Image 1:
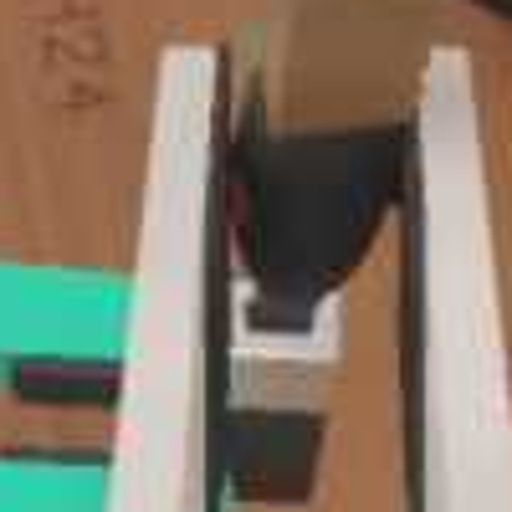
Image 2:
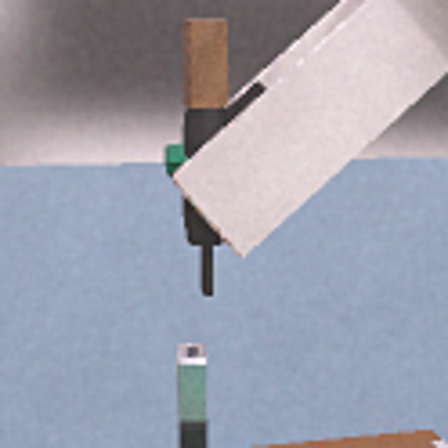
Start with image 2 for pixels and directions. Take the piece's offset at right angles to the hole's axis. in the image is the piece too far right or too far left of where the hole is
too far right
